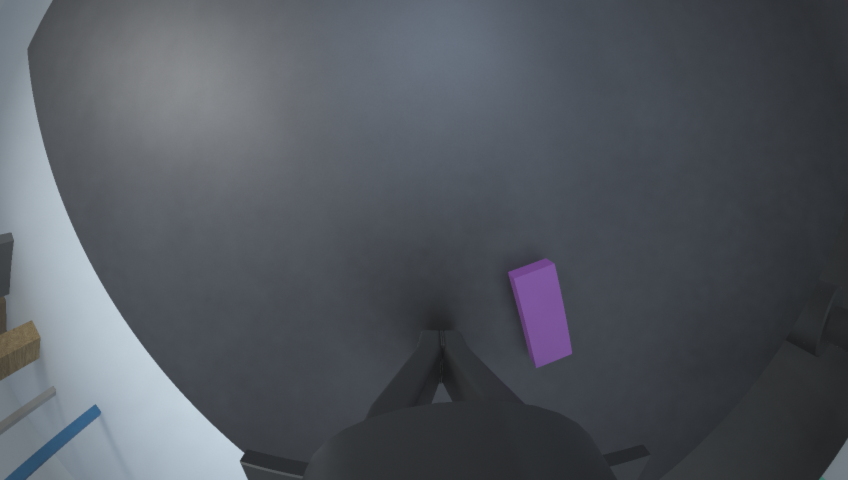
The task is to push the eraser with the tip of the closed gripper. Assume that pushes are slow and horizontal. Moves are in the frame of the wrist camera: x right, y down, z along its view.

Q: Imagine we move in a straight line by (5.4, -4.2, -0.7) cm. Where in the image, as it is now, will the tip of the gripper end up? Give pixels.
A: (554, 262)

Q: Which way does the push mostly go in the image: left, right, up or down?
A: right

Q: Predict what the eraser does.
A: It slides, and turns clockwise by about 50° (seen from above).
